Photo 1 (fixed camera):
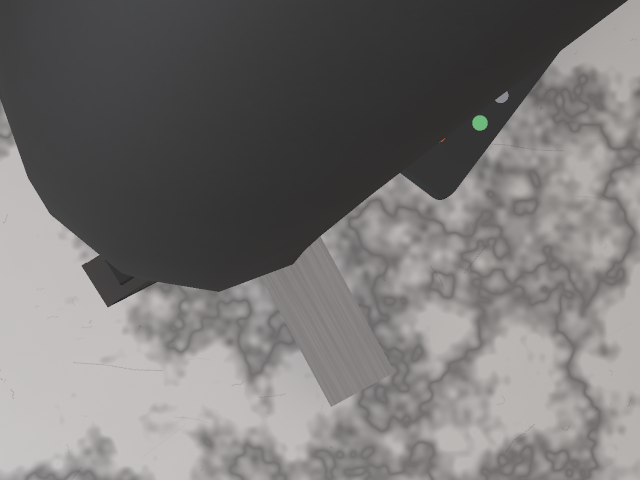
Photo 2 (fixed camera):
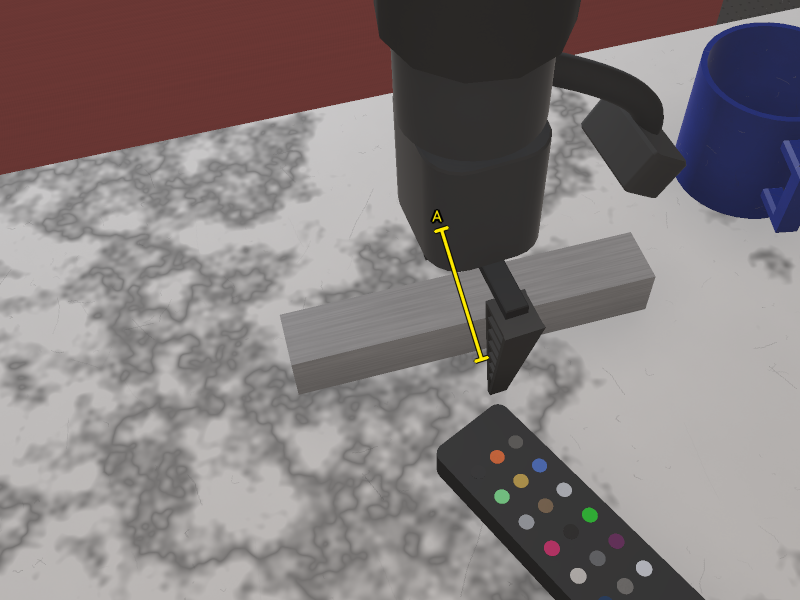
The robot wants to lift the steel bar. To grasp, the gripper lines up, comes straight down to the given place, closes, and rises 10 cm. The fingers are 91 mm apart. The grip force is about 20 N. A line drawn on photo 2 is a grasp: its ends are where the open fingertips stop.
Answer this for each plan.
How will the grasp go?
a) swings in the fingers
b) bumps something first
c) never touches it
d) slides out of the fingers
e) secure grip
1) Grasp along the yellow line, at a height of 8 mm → e
